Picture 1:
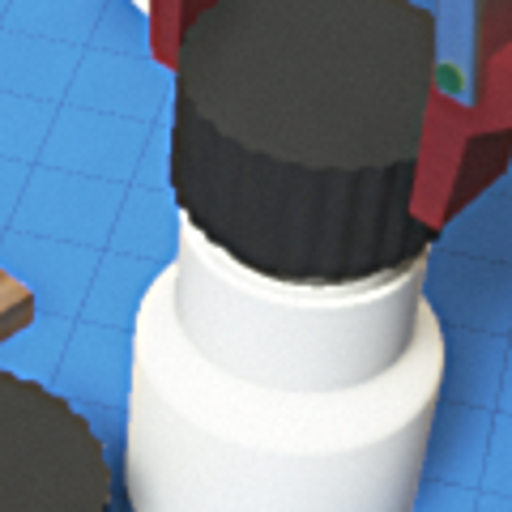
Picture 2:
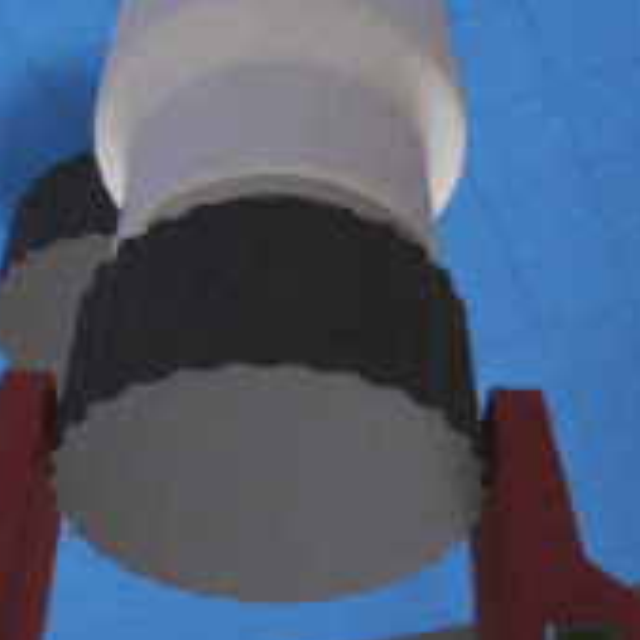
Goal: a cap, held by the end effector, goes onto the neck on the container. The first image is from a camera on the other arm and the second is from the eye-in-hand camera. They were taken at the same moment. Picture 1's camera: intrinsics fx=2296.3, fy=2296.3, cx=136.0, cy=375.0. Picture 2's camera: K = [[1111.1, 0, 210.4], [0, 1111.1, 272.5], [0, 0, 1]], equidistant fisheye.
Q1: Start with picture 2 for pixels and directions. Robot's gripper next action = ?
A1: It's lined up and straight, so slide it straight on.
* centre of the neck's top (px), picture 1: (307, 214)
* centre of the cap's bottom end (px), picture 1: (312, 179)
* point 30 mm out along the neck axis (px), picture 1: (330, 58)
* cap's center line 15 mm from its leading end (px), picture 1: (323, 101)
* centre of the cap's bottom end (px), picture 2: (272, 343)
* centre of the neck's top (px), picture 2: (274, 296)
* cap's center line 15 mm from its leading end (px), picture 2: (268, 455)
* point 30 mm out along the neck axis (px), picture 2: (266, 520)
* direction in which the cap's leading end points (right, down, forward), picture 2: [0.06, -0.71, 0.70]
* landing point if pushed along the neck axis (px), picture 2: (274, 296)
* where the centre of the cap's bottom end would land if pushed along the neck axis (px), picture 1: (307, 214)
